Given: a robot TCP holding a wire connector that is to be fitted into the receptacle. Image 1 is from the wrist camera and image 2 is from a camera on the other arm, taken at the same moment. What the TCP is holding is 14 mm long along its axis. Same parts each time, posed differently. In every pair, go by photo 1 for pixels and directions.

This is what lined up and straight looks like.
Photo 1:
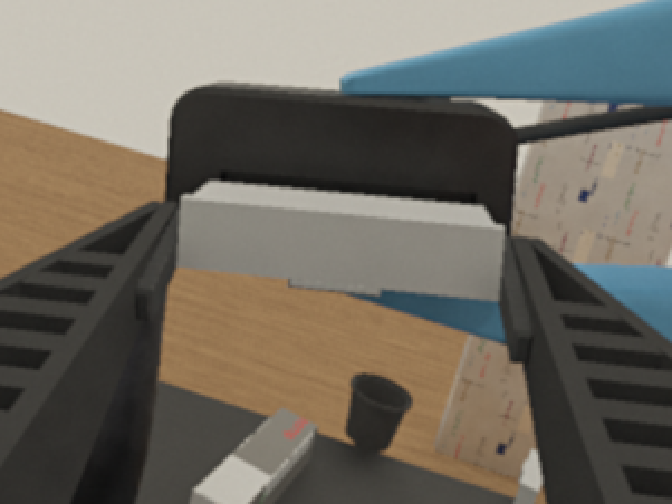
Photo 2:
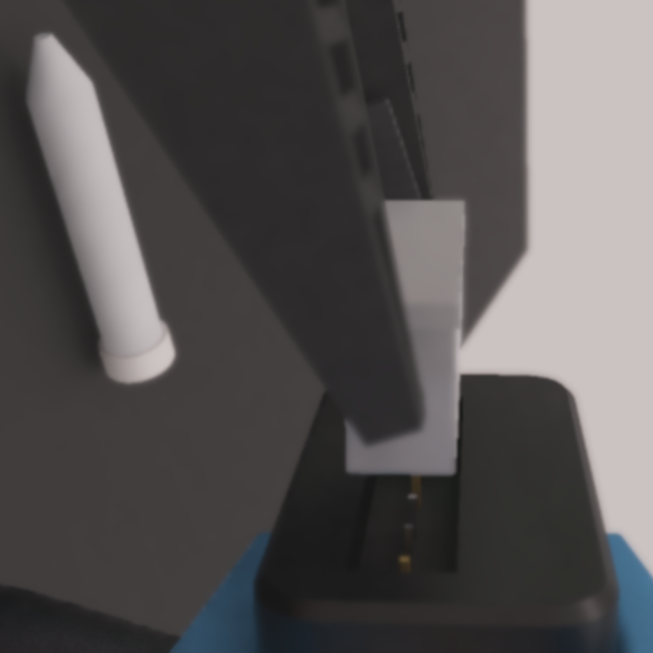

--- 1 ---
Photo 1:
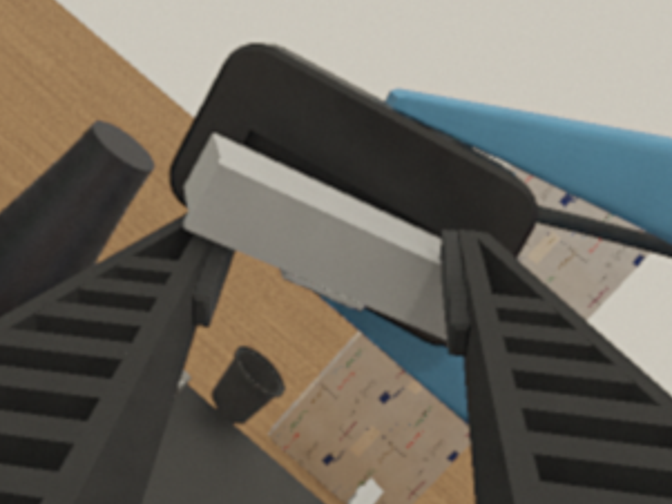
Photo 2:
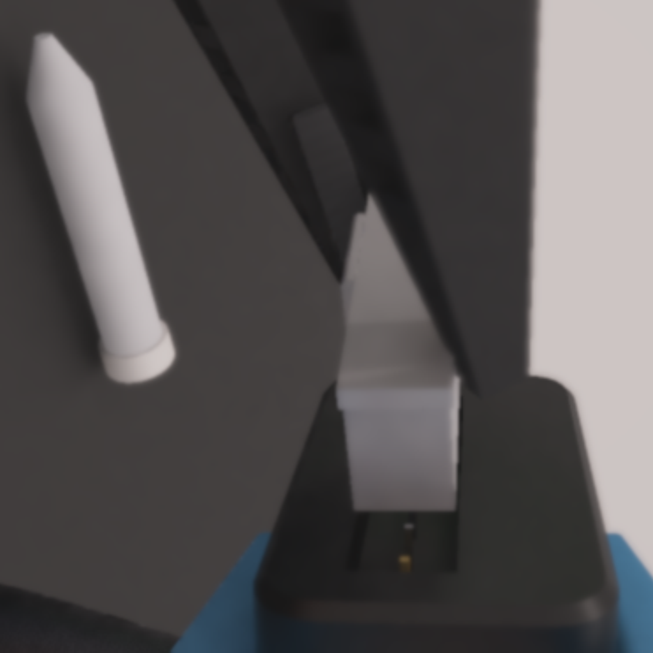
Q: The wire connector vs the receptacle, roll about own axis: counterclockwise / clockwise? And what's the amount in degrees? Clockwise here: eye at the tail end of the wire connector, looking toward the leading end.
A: 0.5° clockwise
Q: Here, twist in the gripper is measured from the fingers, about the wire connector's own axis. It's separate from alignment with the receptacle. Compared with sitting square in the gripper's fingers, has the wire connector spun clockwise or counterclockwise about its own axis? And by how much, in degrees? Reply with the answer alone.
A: 26.0° clockwise

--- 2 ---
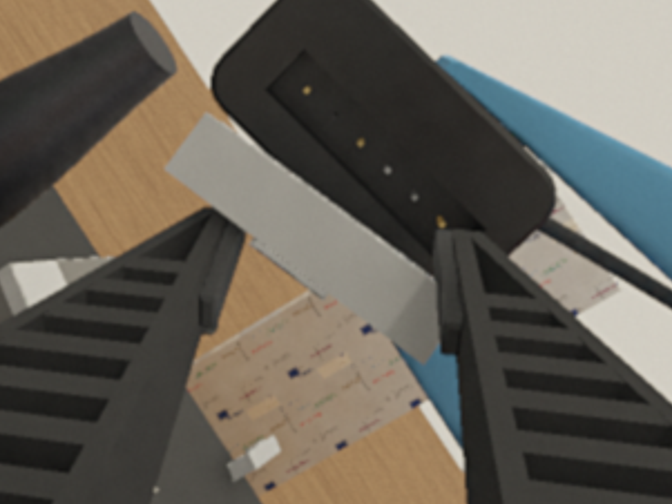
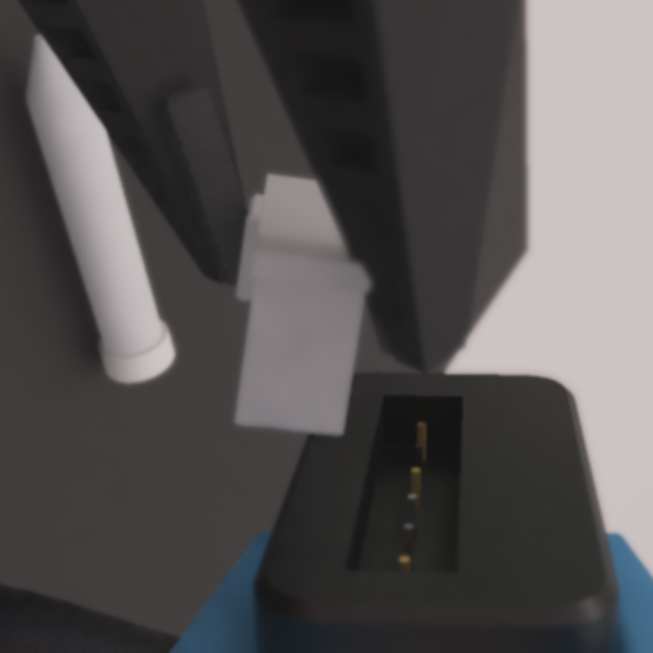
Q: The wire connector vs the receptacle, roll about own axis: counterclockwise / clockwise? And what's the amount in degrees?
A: 8.8° counterclockwise
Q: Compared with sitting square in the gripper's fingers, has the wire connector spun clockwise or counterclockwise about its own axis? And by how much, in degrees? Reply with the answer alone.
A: 31.3° clockwise

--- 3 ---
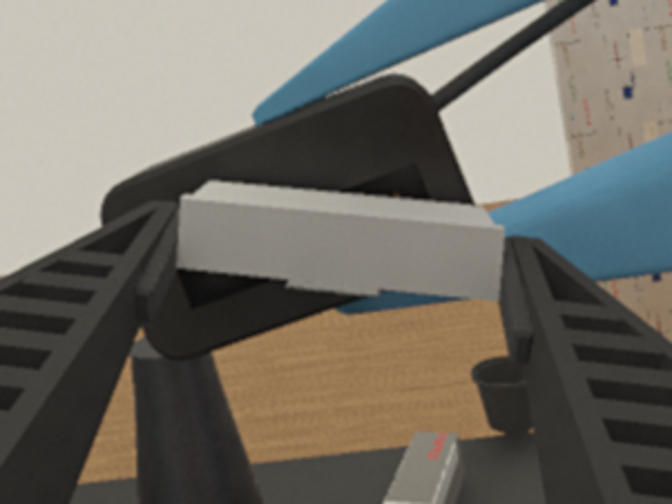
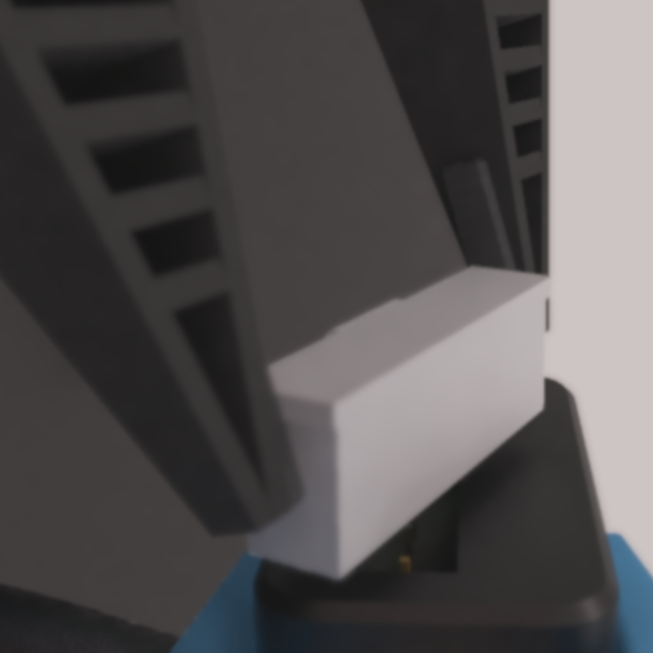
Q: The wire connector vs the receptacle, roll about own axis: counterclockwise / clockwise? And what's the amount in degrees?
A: 25.9° clockwise
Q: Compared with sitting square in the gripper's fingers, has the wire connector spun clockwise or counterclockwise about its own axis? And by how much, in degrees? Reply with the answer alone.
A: 0.0°
